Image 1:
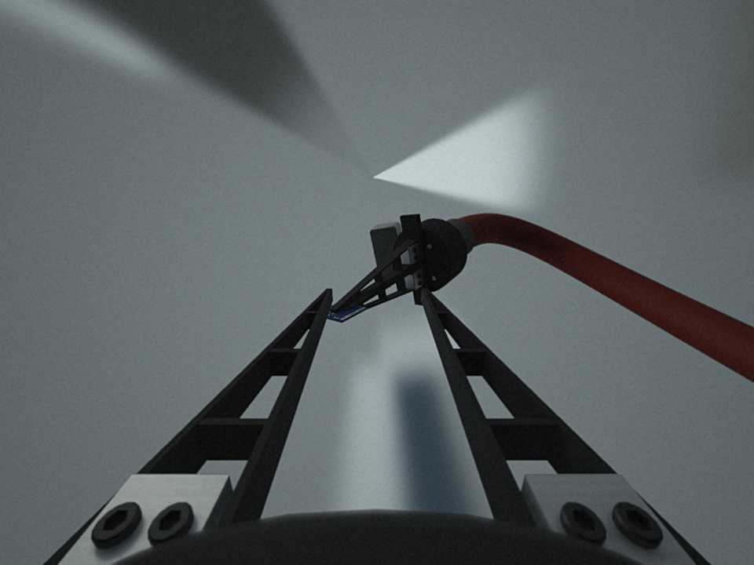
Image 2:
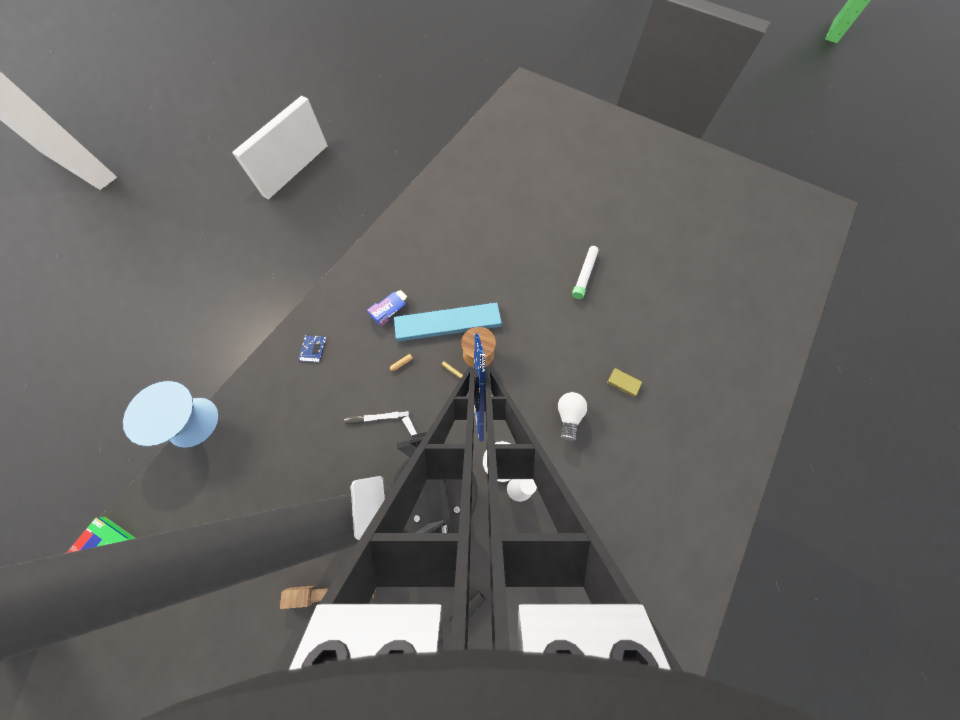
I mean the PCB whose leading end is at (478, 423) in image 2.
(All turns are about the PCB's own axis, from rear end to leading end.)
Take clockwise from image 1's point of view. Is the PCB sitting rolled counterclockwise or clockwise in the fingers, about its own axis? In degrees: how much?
5° clockwise

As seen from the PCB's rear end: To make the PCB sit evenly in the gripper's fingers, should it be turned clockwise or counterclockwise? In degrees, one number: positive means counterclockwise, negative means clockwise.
-5

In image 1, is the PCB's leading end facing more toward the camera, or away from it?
toward
